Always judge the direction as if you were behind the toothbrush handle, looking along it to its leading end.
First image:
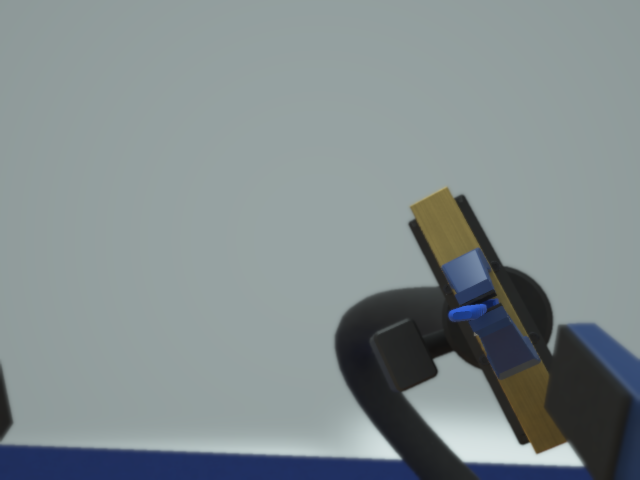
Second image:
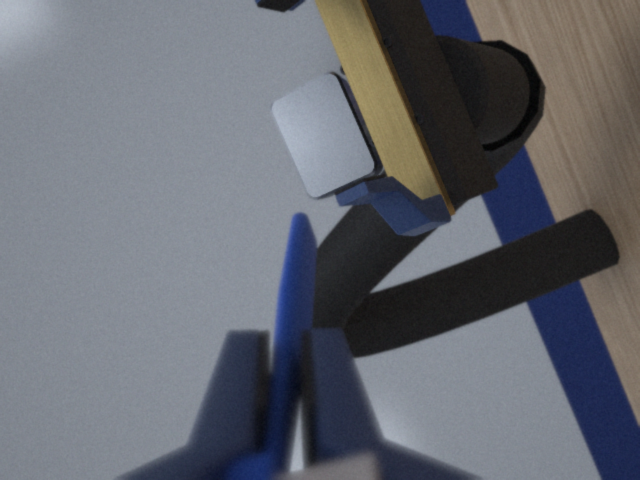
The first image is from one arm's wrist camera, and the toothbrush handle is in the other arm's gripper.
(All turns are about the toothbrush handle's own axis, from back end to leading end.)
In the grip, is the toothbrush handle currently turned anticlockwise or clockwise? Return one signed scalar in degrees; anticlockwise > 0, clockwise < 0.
19

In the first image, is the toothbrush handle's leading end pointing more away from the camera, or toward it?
Toward
